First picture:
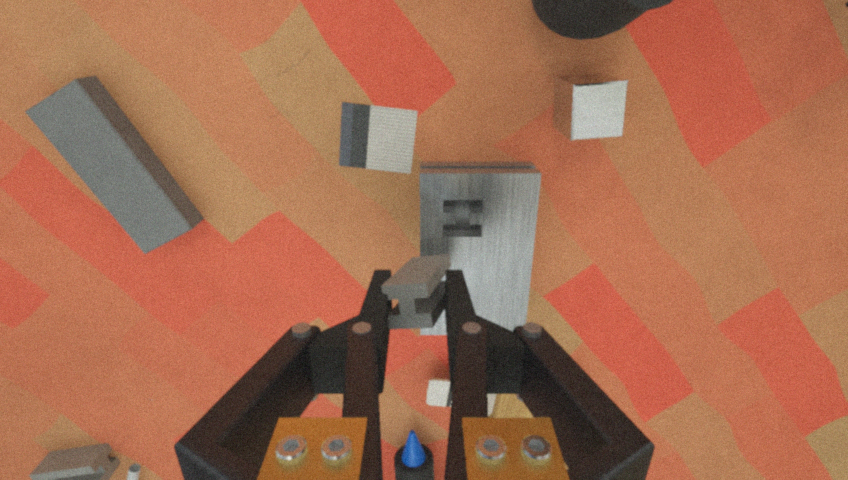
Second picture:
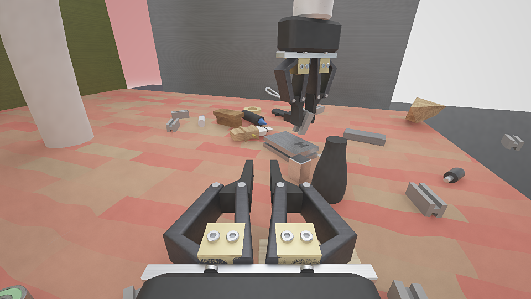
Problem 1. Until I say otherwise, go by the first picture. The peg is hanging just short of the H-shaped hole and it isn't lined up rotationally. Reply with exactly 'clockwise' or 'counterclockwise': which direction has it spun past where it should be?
counterclockwise
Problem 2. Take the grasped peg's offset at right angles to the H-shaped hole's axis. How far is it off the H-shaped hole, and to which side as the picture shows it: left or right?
12.3 mm to the left
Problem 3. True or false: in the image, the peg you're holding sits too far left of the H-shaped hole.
True
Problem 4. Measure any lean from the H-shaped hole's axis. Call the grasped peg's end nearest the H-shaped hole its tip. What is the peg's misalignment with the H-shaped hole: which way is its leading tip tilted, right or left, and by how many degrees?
Right, 14 degrees
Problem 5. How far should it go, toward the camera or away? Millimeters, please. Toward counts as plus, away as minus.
+16.0 mm
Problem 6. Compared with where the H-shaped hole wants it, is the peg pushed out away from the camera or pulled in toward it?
Pushed out
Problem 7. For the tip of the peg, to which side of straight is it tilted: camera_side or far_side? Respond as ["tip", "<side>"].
["tip", "far_side"]
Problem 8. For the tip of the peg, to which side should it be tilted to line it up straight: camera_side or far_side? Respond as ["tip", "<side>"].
["tip", "camera_side"]
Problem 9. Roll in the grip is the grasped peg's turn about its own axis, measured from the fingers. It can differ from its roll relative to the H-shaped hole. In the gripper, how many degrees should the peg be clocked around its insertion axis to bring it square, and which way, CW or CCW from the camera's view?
9° CW
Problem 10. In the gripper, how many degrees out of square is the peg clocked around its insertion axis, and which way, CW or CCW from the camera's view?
9° CCW
